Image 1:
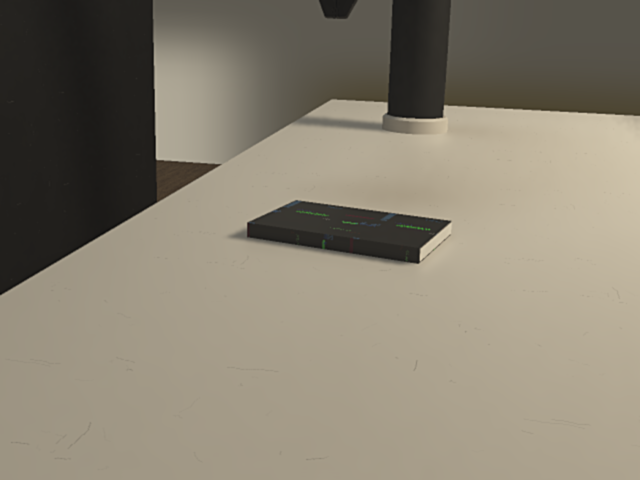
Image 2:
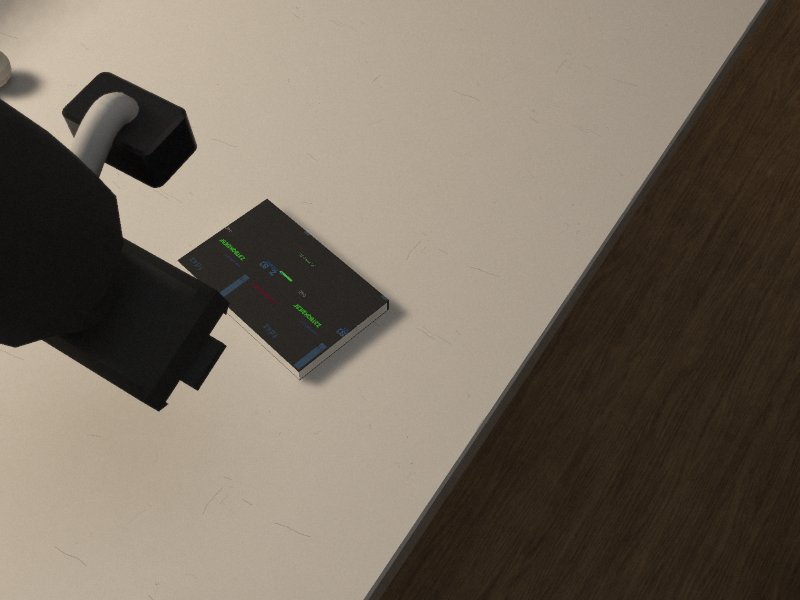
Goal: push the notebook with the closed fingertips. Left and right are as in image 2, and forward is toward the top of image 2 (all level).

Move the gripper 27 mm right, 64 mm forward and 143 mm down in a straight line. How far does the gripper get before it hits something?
All the way
